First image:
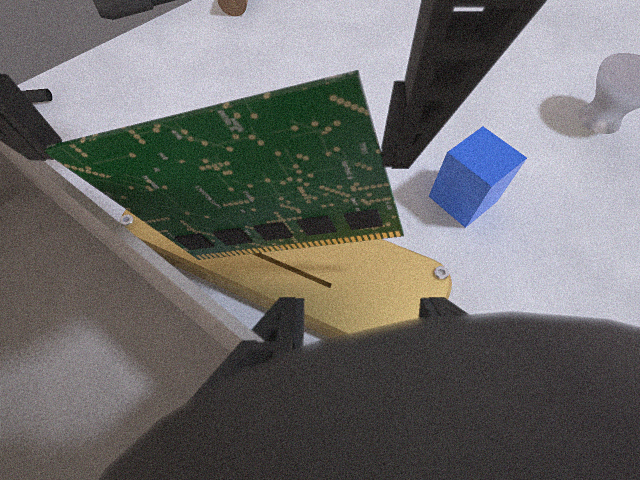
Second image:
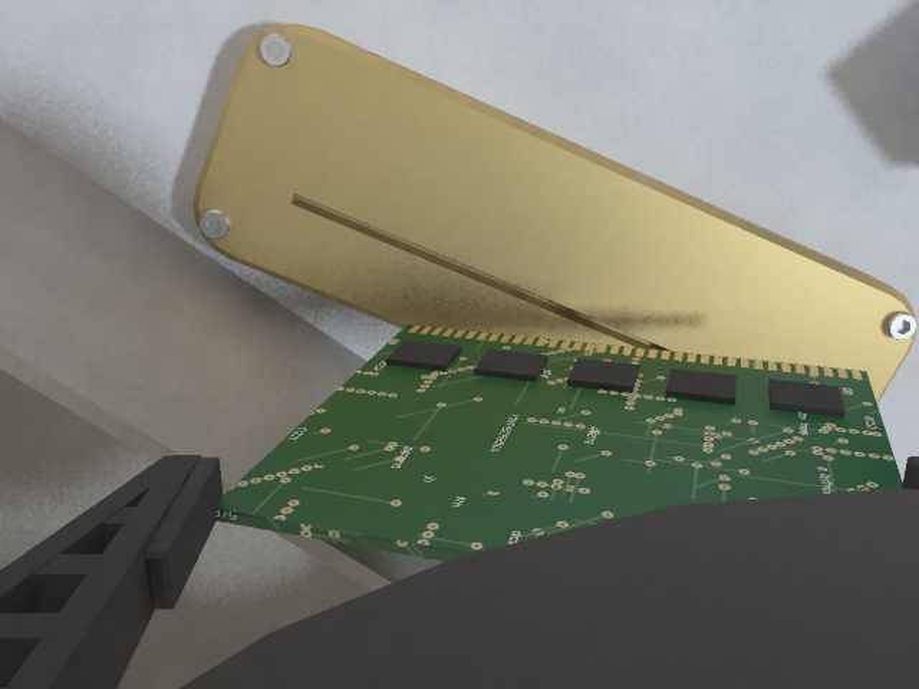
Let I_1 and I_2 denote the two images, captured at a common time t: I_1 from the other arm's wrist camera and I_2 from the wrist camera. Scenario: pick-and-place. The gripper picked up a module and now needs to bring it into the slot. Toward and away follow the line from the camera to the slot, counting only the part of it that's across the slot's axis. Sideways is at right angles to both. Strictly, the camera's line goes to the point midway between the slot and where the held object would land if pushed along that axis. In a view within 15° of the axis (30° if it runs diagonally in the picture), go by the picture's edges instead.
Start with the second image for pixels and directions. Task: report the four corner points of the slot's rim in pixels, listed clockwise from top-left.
(301, 195), (671, 350), (666, 360), (297, 206)
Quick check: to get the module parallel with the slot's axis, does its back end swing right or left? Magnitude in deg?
17° right
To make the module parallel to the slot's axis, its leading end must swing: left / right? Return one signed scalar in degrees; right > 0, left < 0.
-17
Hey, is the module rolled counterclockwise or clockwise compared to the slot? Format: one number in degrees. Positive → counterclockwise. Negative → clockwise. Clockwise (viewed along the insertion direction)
23
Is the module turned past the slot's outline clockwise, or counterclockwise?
counterclockwise
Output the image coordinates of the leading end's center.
(621, 350)
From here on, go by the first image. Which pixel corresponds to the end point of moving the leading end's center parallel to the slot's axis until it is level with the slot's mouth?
(295, 267)
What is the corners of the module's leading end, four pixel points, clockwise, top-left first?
(203, 255), (398, 232), (399, 237), (202, 259)
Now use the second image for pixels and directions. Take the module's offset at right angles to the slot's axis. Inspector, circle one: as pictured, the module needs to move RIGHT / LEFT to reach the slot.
Left
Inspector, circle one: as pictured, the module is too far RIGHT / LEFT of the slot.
Right
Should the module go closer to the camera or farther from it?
Closer
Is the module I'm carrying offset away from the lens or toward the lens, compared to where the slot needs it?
It's offset away from the lens.
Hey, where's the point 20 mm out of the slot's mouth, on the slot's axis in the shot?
(496, 312)
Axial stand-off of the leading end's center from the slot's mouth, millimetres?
16 mm
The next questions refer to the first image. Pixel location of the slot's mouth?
(243, 247)
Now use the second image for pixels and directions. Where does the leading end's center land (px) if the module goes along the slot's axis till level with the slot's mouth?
(604, 321)
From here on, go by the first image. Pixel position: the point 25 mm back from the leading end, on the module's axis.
(261, 210)
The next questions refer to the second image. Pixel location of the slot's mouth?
(490, 280)
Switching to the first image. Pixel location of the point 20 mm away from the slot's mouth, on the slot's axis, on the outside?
(233, 219)
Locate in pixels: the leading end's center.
(293, 247)
